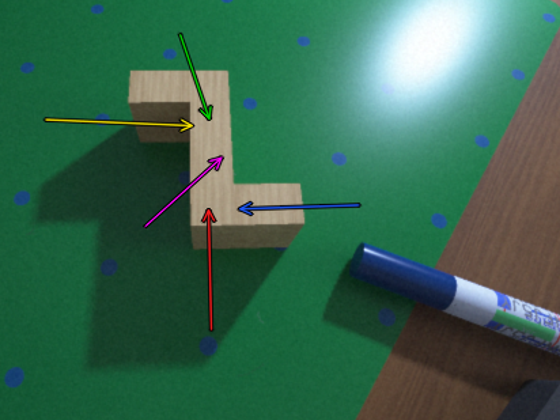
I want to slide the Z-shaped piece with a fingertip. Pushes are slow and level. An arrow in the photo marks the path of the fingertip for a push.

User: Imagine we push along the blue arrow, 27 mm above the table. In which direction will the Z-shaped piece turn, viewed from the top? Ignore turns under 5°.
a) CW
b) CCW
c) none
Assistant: a
